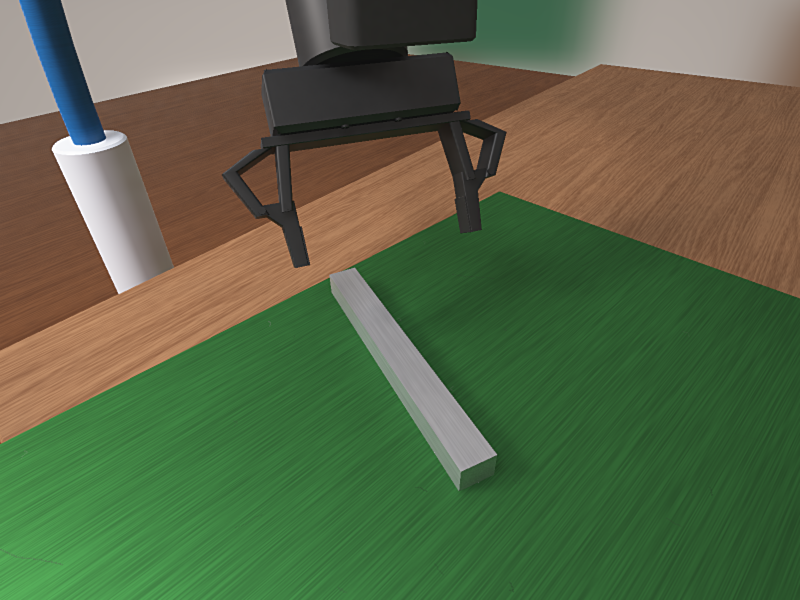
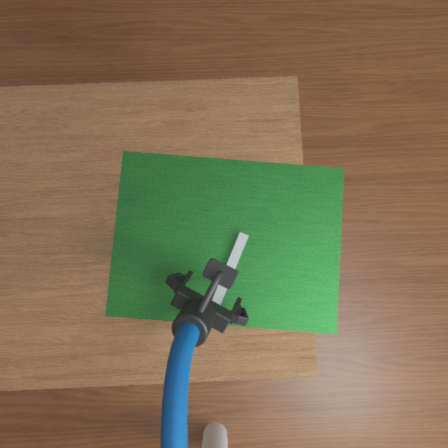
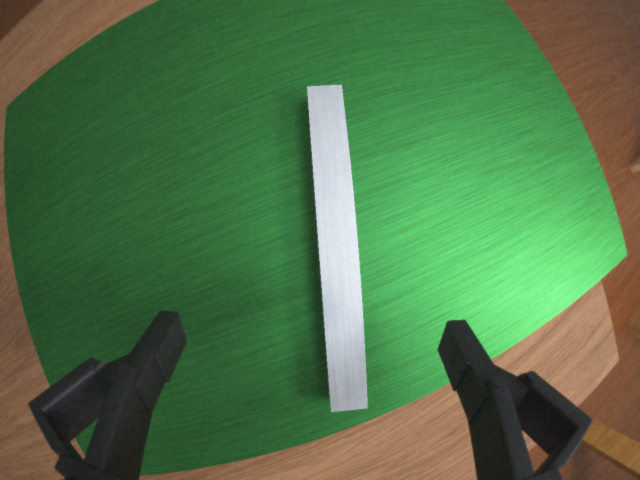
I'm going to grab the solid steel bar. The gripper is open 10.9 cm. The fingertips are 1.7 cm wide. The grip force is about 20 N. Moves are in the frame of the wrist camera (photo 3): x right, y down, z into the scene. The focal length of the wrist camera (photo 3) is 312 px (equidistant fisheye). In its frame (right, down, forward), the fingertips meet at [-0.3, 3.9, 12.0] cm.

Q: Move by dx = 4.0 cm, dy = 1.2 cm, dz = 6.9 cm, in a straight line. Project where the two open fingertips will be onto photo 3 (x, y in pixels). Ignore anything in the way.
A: [291, 318] and [457, 317]

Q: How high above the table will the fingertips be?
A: -0.4 cm

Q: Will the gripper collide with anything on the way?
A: Yes
